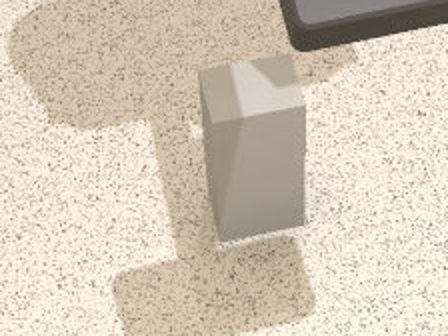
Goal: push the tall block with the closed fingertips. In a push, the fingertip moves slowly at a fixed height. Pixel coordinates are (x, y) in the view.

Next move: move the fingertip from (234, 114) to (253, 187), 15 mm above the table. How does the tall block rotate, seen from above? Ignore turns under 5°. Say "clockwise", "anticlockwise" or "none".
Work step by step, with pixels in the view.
In the view, it goes mostly down.
The center of mass is at (253, 151). Projected to the push's height, it's at (255, 193).
The push's line passes through the center of mass.
Pushing down, through the center of mass, slides it with almost no turn.
Answer: none
